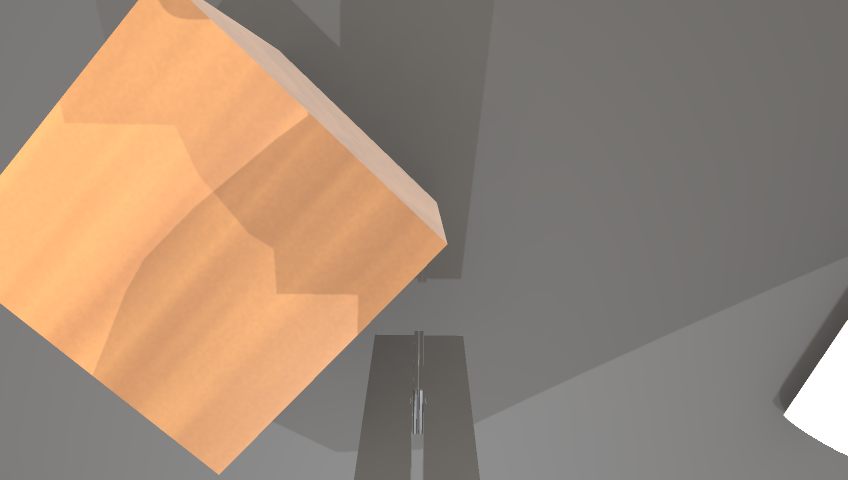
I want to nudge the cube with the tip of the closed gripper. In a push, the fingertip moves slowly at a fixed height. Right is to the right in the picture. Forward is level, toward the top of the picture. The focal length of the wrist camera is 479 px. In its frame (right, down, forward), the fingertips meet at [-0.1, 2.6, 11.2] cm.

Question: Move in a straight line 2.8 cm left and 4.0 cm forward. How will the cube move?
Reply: It slides, and turns counterclockwise by about 20° (seen from above).

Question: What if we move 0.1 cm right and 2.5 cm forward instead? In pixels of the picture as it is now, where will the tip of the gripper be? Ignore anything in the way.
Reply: [423, 248]

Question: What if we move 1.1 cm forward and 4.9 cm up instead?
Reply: [416, 431]
